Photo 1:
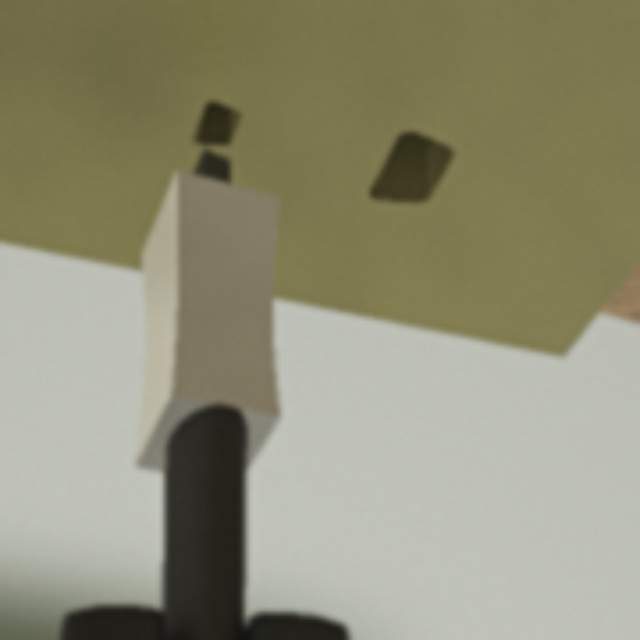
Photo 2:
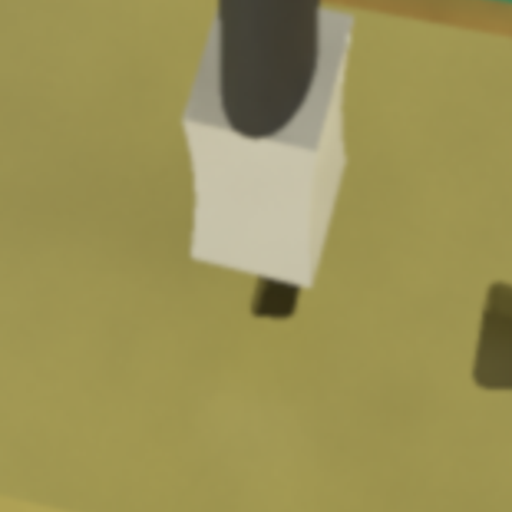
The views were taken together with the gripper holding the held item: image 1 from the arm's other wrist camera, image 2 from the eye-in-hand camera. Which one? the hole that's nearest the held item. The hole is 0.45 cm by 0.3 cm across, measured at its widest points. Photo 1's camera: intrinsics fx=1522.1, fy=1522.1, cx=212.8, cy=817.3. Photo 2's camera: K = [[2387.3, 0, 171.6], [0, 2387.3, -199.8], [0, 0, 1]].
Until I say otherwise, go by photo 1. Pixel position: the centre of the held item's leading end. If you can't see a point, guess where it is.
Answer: (210, 170)

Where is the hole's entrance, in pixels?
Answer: (217, 125)

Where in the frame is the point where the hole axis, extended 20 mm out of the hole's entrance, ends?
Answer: (214, 340)

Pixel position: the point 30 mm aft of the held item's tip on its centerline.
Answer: (204, 515)

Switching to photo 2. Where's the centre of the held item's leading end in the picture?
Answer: (268, 243)

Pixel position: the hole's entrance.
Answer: (277, 289)

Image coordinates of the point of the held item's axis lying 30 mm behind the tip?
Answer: (269, 16)

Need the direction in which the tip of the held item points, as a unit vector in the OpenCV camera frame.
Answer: [0.03, 0.57, 0.82]

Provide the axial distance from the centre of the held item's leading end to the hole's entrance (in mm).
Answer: 5.3 mm

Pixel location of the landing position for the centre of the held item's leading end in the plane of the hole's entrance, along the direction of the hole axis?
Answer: (268, 276)

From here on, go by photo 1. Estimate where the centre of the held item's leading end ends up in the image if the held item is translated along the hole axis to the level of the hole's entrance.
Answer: (211, 115)

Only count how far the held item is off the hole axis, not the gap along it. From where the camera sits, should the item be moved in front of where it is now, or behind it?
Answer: behind

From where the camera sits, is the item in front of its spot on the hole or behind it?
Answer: in front
